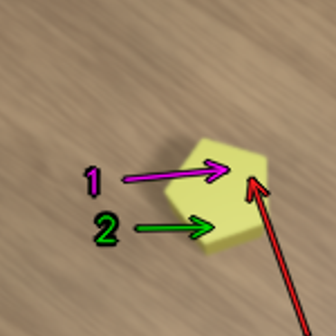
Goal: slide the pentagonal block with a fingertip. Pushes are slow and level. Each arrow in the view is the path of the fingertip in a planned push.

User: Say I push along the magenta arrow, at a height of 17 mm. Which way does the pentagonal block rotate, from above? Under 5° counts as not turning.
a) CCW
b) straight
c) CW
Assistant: c
